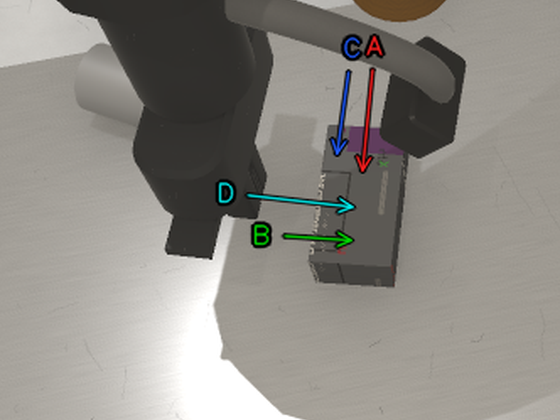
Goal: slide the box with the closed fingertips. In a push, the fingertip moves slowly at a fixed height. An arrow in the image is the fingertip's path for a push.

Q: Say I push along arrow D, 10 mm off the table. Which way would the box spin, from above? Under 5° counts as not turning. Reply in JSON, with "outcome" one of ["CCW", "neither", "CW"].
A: {"outcome": "neither"}
